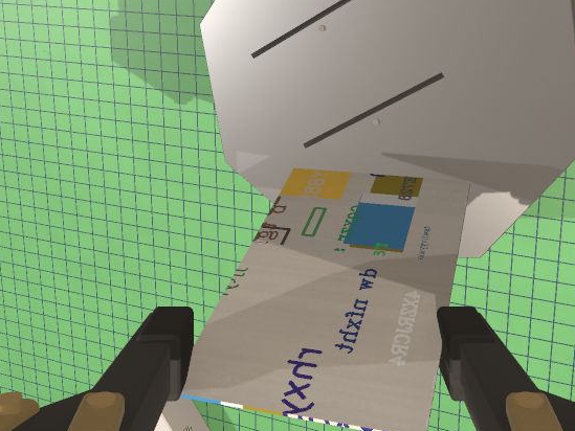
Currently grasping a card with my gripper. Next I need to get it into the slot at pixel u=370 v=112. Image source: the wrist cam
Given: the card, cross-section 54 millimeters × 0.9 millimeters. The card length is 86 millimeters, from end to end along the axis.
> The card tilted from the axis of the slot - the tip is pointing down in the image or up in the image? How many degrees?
up, 12°

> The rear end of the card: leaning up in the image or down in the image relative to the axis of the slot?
down

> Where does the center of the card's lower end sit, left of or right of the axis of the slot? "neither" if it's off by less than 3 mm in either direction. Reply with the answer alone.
right

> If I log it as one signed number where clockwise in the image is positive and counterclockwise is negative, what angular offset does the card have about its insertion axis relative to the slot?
30°

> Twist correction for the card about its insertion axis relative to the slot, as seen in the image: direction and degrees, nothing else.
counterclockwise 30°

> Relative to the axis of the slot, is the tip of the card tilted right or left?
left

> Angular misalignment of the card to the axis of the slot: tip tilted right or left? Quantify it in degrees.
left, 3°

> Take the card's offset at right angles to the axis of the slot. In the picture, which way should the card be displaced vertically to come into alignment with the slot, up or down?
Up

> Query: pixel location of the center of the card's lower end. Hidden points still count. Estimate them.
(379, 175)

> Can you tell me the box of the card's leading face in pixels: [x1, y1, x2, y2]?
[298, 167, 465, 183]

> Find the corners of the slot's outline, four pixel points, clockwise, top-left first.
(304, 143), (440, 73), (443, 78), (306, 147)

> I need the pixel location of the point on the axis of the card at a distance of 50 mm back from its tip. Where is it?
(336, 290)

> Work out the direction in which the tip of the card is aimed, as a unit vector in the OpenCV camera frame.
[0.28, -0.40, 0.87]

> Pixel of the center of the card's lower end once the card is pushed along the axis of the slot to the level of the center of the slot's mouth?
(395, 152)
